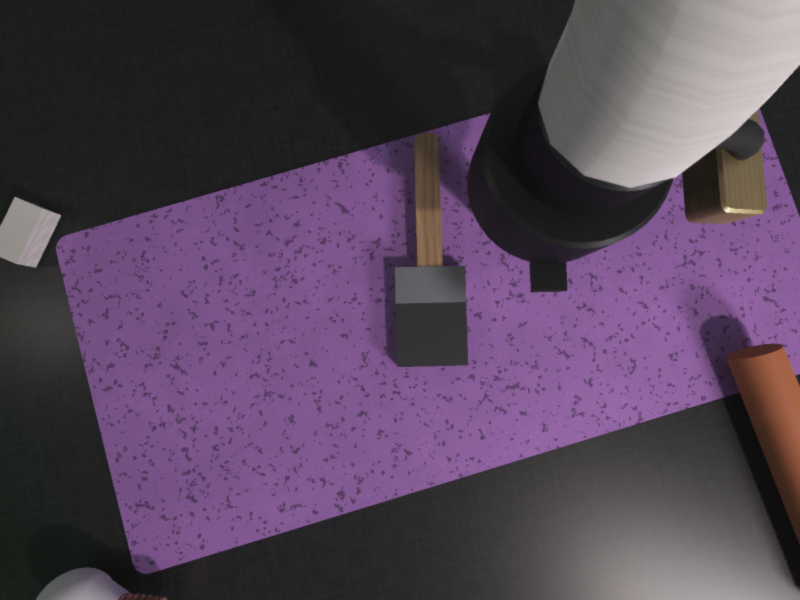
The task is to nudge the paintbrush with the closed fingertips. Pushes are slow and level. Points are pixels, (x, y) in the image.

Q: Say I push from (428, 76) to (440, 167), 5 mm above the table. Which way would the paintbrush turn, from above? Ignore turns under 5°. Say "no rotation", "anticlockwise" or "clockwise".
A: no rotation
